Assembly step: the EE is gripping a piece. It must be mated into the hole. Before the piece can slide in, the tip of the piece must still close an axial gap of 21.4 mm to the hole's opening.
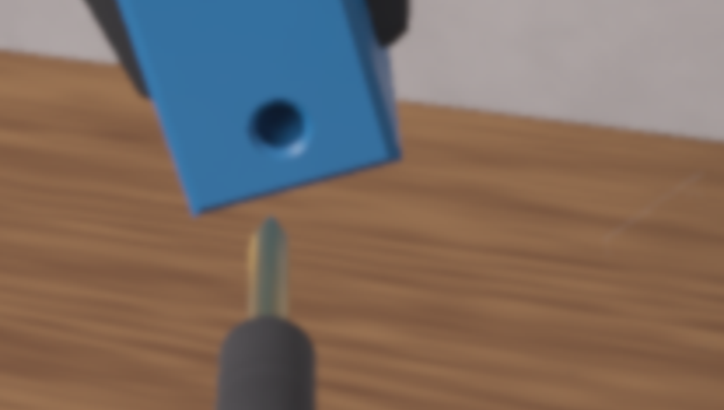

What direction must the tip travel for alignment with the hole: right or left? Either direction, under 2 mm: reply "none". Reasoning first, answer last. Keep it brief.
Tip at (271, 218), hole at (280, 128)
Gap along the axis ≈ 21.4 mm
Pushed straight in, it lands at (273, 130)
Its miss has a component of 6.9 px left
Scale that way ≈ 9.53 px/mm
Offset = 6.9 / 9.53 = 0.7 mm
Answer: none

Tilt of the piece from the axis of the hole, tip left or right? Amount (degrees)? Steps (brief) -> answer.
Tip at (271, 218)
30 mm back along its center line: (267, 373)
If it were straight, that would be at (267, 374)
The difference has a component of 0.1 px right
At about 12.13 px/mm, that's 0.1 / 12.13 = 0.0 mm
Its tail end leans asin(0.0 / 30) = 0° that way
Answer: 0 degrees

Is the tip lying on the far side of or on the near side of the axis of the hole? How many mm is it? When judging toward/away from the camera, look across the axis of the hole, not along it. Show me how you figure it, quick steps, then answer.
Tip at (271, 218), hole at (280, 128)
Gap along the axis ≈ 21.4 mm
Pushed straight in, it lands at (273, 130)
Its miss has a component of 1.9 px to the far side
Scale that way ≈ 8.8 px/mm
Offset = 1.9 / 8.8 = 0.2 mm
Answer: 0.2 mm to the far side

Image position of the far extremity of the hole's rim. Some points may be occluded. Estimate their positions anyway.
(279, 151)

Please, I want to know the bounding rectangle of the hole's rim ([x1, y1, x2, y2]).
[255, 105, 305, 151]

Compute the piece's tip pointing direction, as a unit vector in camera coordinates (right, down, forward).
[-0.01, -0.42, 0.91]
